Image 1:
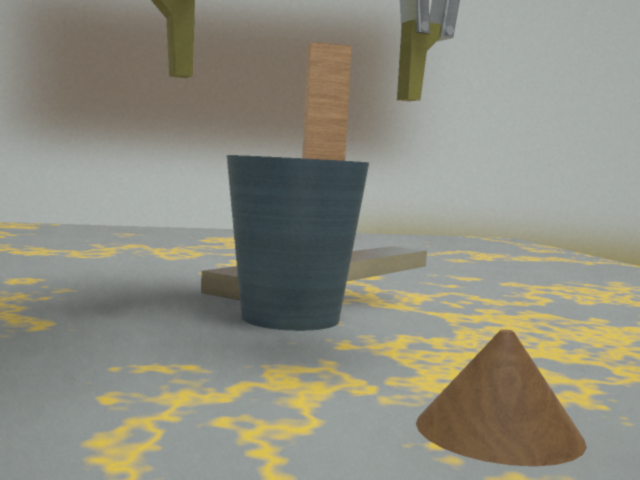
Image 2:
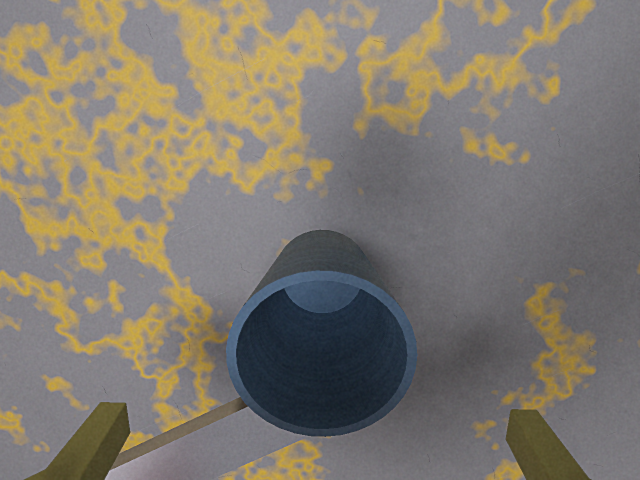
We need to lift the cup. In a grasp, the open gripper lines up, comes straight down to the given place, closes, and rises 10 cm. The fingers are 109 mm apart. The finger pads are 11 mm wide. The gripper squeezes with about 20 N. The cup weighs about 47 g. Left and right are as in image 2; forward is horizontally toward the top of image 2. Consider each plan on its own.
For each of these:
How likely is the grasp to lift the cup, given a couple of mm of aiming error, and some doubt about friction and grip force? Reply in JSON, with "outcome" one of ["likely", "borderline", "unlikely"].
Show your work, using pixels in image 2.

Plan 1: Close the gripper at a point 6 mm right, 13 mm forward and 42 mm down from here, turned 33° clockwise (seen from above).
Open fingertips: (203, 231) and (451, 383)
Their height above the table: 67 mm
Way in: clear.
The fingers overlap it by 10 mm from their tips.
Width at the pads: 63 mm
Once gripped, the pads press on it about 20° from head-on.
Weight: about 47 g
Center of mass: (321, 306), 14 mm horizontally from the middle of where it's gripped
The pads can hold that.
Answer: {"outcome": "likely"}

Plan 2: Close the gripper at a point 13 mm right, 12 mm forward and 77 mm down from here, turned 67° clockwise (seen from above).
Open fingertips: (300, 160) and (392, 376)
Their height above the table: 32 mm
Way in: clear.
The fingers overlap it by 45 mm from their tips.
Width at the pads: 63 mm
Once gripped, the pads press on it about 5° from head-on.
Weight: about 47 g
Center of mass: (321, 306), 16 mm horizontally from the middle of where it's gripped
The pads can hold that.
Answer: {"outcome": "likely"}

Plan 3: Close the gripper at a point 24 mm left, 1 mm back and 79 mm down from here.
Open fingertips: (143, 300) and (387, 304)
Their height above the table: 30 mm
Way in: a finger hits the cup at (405, 350).
Answer: {"outcome": "unlikely"}

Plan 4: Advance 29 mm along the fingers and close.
Open fingertips: (161, 361) and (476, 366)
Their height above the table: 81 mm
Way in: clear.
Between the pads: nothing. They close 3 mm short of it.
Answer: {"outcome": "unlikely"}

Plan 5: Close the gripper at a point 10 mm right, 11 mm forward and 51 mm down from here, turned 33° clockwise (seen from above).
Open fingertips: (223, 230) and (457, 376)
Their height above the table: 59 mm
Way in: clear.
The fingers overlap it by 18 mm from their tips.
Width at the pads: 63 mm
Once gripped, the pads press on it about 20° from head-on.
Weight: about 47 g
Center of mass: (321, 306), 15 mm horizontally from the middle of where it's gripped
The pads can hold that.
Answer: {"outcome": "likely"}

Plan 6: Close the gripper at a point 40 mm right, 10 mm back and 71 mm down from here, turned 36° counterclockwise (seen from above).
Open fingertips: (310, 391) and (523, 262)
Their height above the table: 39 mm
Way in: clear.
The fingers overlap it by 38 mm from their tips.
They only catch its edge, so the first finger pushes it aside.
Answer: {"outcome": "unlikely"}
